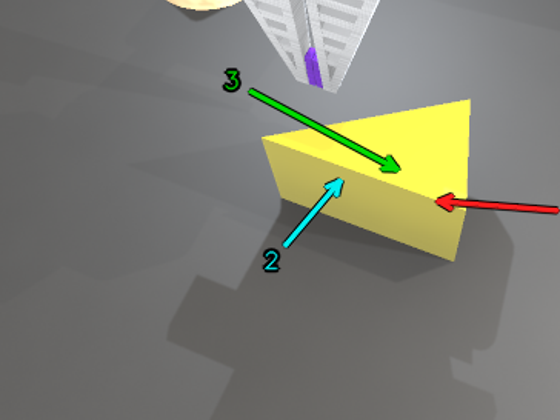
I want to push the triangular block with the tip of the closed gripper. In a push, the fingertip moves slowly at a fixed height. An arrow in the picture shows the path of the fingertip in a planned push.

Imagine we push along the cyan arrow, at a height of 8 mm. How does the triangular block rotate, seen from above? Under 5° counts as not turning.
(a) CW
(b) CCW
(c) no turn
a
